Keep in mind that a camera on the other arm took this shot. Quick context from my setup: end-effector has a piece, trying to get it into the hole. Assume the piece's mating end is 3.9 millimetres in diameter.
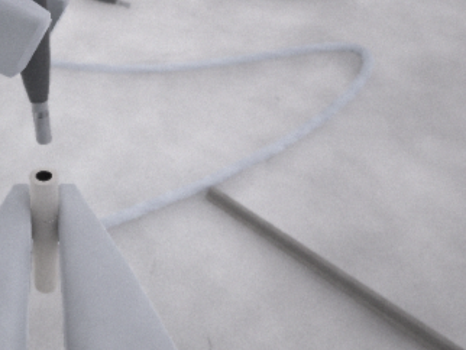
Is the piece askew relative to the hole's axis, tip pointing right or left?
right
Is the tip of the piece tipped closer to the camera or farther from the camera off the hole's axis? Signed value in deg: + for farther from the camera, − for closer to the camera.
-1
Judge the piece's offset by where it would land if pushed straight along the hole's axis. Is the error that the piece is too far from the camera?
Yes
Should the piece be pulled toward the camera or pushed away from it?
pulled
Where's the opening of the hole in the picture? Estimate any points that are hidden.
(43, 175)
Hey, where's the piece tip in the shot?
(44, 141)
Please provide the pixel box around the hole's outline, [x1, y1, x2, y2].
[35, 170, 52, 181]
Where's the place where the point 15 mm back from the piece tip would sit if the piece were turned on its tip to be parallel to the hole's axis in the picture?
(43, 84)
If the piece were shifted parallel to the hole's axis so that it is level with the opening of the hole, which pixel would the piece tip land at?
(44, 169)
